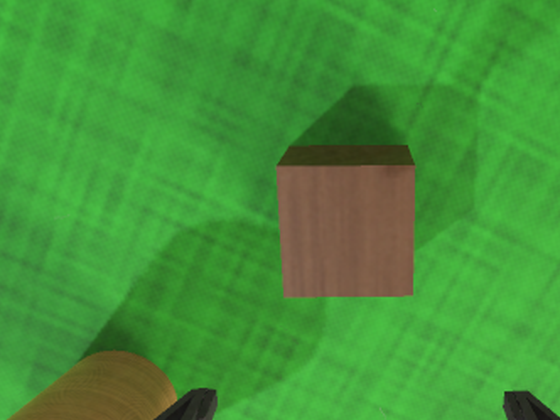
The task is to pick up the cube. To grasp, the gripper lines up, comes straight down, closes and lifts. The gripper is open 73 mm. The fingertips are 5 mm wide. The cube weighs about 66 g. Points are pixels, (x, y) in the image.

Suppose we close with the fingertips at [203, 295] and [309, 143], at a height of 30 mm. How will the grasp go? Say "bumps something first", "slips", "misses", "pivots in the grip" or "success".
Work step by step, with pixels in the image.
Way in: clear.
The fingers overlap it by 18 mm from their tips.
They meet a corner or a slope.
That's too steep for friction to hold.
Answer: slips
